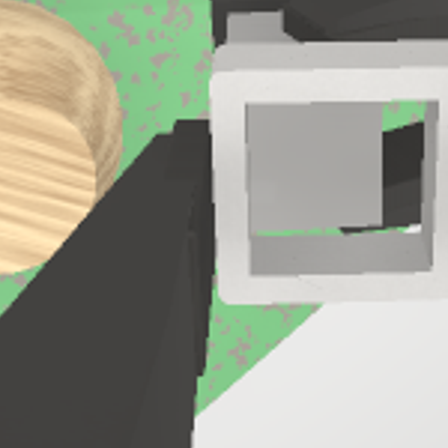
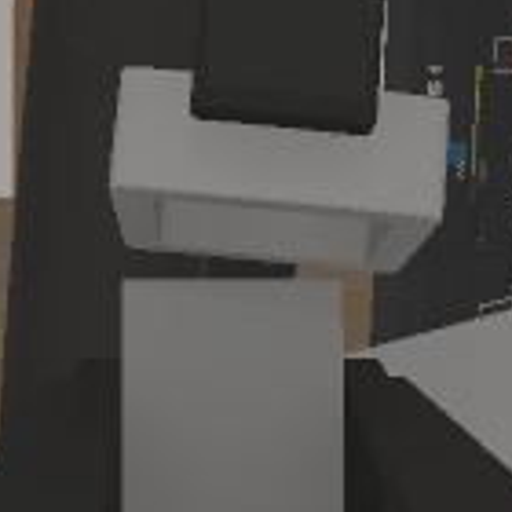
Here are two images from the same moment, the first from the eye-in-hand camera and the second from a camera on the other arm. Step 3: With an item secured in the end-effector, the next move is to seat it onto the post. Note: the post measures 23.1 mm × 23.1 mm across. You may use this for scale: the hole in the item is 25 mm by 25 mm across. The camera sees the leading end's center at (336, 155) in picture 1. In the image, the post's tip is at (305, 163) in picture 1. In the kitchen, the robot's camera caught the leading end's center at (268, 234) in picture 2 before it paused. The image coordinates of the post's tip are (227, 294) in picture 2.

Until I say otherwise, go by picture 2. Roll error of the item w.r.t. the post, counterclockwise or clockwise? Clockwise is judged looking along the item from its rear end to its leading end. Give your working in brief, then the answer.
Across its leading end, its midline runs from (117, 219) to (418, 249)
Matched to the post, that would run from (117, 218) to (417, 250)
So it's rolled about 2° clockwise
=> clockwise
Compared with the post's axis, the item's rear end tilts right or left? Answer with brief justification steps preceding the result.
Leading end at (268, 234)
10 mm back along its center line: (276, 147)
If it were straight, that would be at (267, 147)
The difference has a component of 9.0 px right
At about 8.89 px/mm, that's 9.0 / 8.89 = 1.0 mm
Its rear end leans asin(1.0 / 10) = 6° that way, so its leading end points left
=> right
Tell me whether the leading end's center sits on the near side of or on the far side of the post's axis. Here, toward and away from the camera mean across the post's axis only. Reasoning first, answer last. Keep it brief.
Picture 2: leading end at (268, 234), post at (227, 294)
Picture 1: leading end at (336, 155), post at (305, 163)
Let g be the gap along the axis, d the offset away from picture 2's camera, and s the offset to the right in picture 2
s ≈ 4.7 mm
In picture 2 it looks 6.7 mm out along the axis: 0.99 g - 0.14 d = 6.7
In picture 1 it looks 4.5 mm across the axis (right is positive): -0.99 d + 0.11 s = 4.5
Solving: g = 6.2 mm, d = -4.0 mm
=> near side
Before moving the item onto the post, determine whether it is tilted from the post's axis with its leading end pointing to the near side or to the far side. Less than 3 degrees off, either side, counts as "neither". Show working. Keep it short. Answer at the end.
Leading end at (268, 234)
10 mm back along its center line: (276, 147)
If it were straight, that would be at (267, 147)
The difference has a component of 0.3 px to the far side
At about 2.21 px/mm, that's 0.3 / 2.21 = 0.1 mm
Its rear end leans asin(0.1 / 10) = 1° that way, so its leading end points to the near side
=> neither
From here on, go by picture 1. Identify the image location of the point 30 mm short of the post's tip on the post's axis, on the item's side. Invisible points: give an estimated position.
(314, 277)
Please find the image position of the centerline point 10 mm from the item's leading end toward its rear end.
(340, 183)
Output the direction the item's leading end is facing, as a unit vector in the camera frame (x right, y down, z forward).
[0.00, -0.34, 0.94]
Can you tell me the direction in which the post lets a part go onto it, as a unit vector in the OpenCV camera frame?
[-0.02, -0.43, 0.90]
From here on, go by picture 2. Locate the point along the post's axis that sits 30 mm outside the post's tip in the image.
(224, 42)
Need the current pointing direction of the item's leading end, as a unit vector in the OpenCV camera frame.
[-0.10, 0.99, -0.10]
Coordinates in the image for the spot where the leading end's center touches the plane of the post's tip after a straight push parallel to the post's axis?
(269, 289)
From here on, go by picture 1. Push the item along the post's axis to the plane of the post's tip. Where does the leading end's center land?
(333, 135)
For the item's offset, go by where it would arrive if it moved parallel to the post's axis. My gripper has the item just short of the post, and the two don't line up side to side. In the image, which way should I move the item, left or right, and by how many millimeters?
Left, 4.7 mm
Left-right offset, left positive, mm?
-4.7 mm
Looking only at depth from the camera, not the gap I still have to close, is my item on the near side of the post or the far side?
It's on the near side.
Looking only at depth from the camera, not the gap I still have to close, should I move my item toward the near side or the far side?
Toward the far side.
